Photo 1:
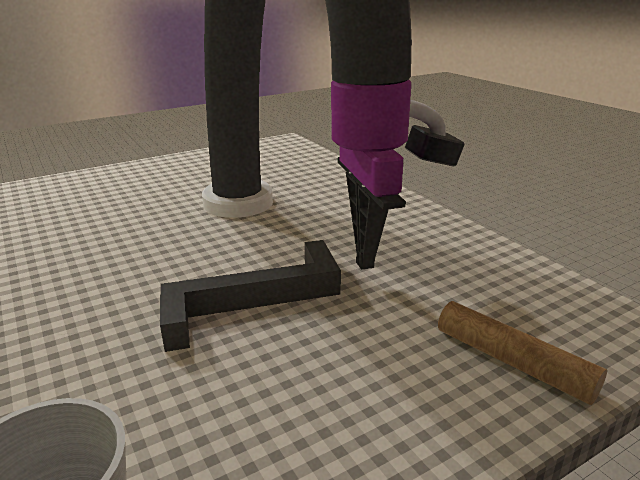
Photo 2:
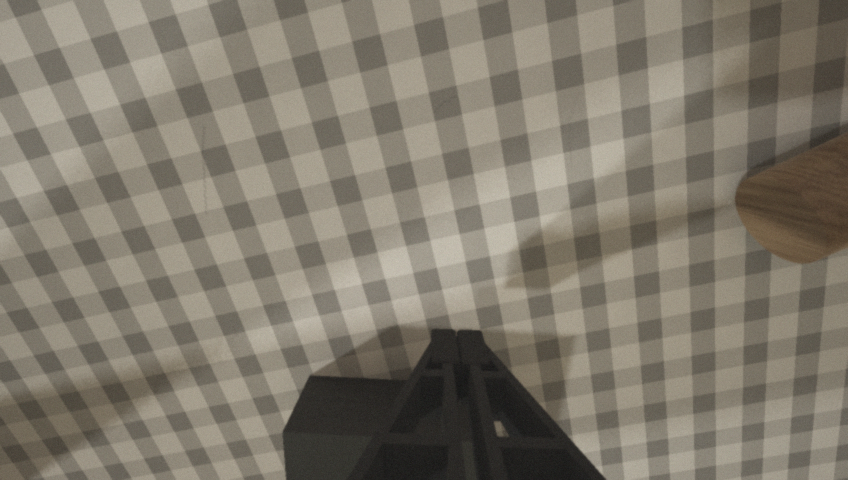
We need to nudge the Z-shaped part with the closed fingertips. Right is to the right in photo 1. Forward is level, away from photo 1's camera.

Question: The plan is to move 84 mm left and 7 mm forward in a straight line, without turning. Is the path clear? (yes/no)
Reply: no
